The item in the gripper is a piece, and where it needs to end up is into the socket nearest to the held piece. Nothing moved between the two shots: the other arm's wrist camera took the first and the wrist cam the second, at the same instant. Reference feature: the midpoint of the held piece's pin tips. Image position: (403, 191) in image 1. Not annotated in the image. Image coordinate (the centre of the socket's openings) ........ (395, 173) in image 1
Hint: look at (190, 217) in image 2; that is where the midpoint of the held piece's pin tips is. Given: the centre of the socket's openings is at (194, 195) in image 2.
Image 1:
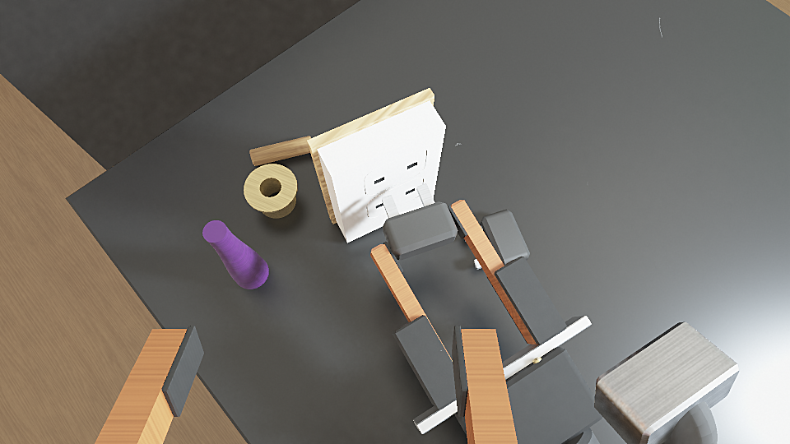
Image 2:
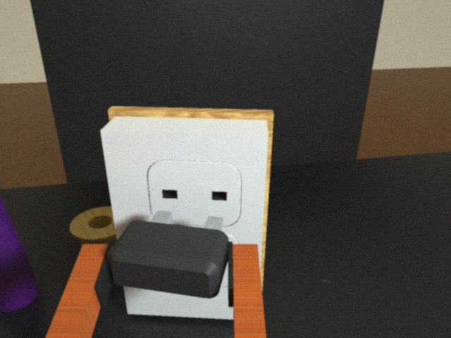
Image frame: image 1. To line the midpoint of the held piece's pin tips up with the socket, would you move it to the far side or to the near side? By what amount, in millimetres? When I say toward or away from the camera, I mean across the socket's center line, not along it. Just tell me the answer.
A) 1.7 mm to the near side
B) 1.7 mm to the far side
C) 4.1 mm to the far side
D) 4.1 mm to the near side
D
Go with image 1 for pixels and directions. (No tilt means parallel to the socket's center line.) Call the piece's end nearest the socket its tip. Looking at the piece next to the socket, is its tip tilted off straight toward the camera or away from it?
Its tip is tilted off away from the camera.
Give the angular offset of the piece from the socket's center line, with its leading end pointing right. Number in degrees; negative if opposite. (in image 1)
7
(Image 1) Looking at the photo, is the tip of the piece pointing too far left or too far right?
It's pointing too far right.
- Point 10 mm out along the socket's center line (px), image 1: (403, 186)
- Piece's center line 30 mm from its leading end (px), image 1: (422, 236)
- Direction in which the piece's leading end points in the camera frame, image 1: [-0.34, -0.87, 0.34]
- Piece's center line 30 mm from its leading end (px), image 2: (167, 263)
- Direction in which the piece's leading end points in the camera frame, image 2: [0.19, -0.43, 0.88]
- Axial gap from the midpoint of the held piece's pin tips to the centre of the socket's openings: 11.2 mm
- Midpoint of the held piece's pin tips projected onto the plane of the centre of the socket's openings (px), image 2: (194, 203)
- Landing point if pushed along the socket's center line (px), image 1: (395, 176)
